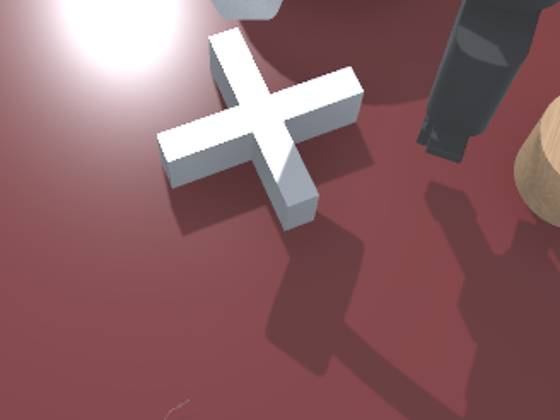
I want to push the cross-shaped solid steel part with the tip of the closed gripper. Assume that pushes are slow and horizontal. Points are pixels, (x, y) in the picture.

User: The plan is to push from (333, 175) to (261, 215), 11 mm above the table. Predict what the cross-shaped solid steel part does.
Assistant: It slides, and turns clockwise by about 30° (seen from above).
